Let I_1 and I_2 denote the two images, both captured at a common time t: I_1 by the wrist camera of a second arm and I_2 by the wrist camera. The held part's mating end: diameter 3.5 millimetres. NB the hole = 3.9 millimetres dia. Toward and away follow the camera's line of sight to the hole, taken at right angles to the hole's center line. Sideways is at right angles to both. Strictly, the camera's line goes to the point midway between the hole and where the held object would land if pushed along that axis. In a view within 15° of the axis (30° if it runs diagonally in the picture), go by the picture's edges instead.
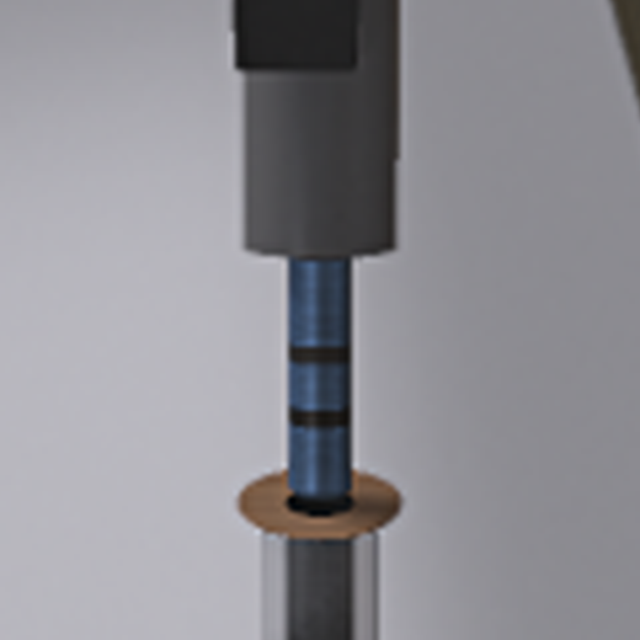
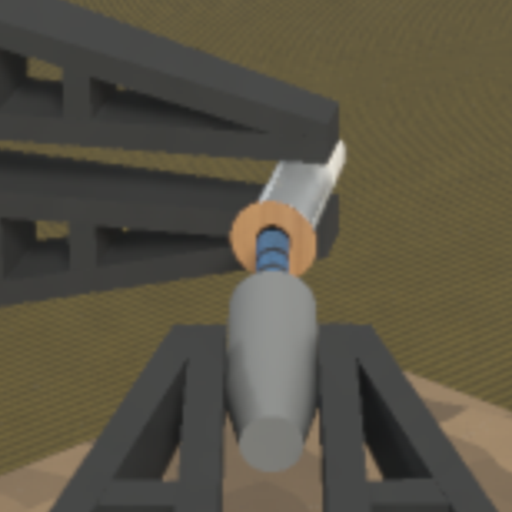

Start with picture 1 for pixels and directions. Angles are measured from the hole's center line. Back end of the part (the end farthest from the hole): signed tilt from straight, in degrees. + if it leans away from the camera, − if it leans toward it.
13°

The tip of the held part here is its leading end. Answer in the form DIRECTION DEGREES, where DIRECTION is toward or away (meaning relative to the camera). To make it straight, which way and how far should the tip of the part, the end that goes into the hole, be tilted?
away 13
